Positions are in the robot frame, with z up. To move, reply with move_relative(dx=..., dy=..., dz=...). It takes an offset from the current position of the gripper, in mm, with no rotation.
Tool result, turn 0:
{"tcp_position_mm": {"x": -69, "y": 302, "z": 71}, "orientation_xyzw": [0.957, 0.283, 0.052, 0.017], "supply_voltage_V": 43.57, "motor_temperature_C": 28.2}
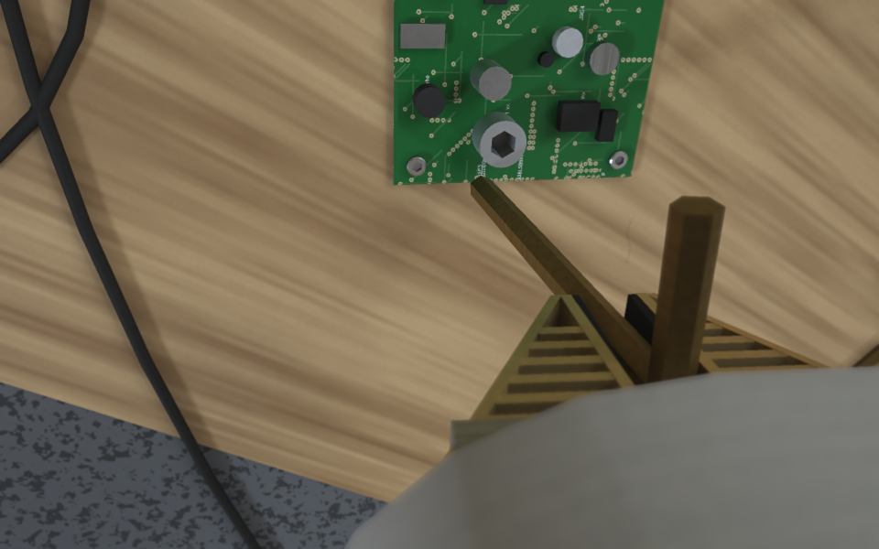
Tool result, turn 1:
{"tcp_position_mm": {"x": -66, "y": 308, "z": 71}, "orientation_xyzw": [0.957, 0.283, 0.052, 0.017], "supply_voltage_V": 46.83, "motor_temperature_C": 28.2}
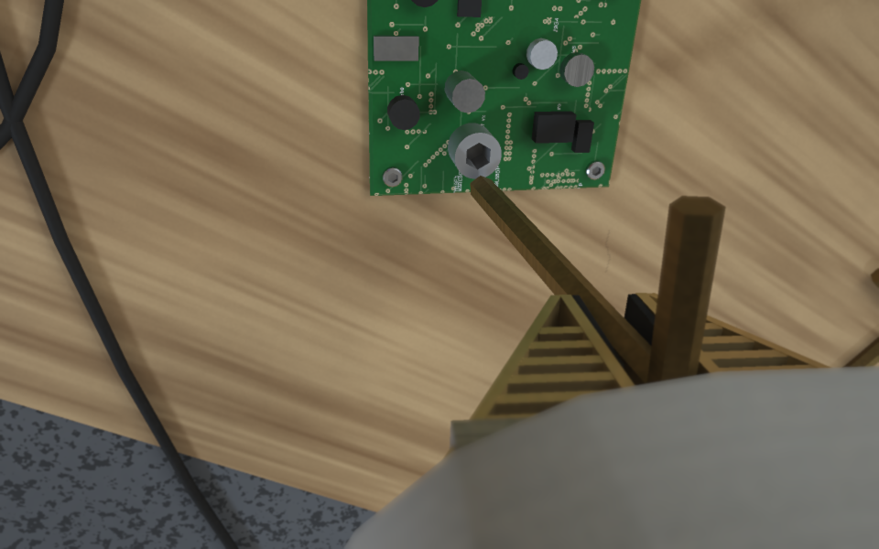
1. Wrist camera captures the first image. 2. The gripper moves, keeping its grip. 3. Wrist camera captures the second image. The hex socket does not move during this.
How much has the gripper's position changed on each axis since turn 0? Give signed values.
{"x": 3, "y": 6, "z": 0}
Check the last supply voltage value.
46.83 V
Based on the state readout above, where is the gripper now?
{"x": -66, "y": 308, "z": 71}
